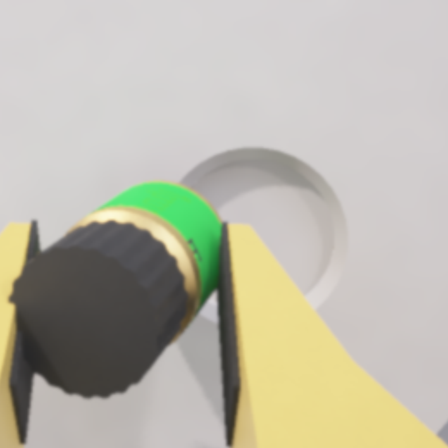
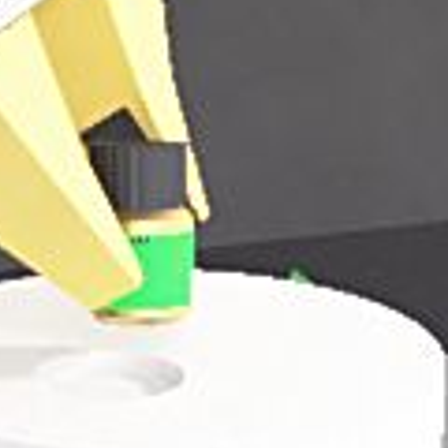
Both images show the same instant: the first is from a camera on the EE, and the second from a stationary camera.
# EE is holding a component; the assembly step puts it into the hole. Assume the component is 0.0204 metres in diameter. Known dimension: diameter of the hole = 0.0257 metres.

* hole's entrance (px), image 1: [251, 241]
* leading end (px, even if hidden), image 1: [167, 242]
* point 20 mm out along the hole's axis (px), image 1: [241, 270]
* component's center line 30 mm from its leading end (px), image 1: [94, 311]
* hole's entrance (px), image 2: [109, 375]
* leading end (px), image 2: [140, 320]
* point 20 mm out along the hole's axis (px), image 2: [108, 275]
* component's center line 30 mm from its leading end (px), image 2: [138, 165]
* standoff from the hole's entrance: 8 mm
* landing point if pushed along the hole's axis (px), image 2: [140, 357]
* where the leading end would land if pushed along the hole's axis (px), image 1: [174, 233]

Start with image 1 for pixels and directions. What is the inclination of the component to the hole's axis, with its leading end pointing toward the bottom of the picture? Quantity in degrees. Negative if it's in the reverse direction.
-5

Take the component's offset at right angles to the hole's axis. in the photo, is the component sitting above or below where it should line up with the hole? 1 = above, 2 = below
1

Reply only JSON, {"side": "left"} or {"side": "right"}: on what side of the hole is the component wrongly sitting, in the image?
{"side": "left"}

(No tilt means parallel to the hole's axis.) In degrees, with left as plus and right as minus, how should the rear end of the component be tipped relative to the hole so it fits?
-8°

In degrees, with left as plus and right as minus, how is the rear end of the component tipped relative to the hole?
+8°
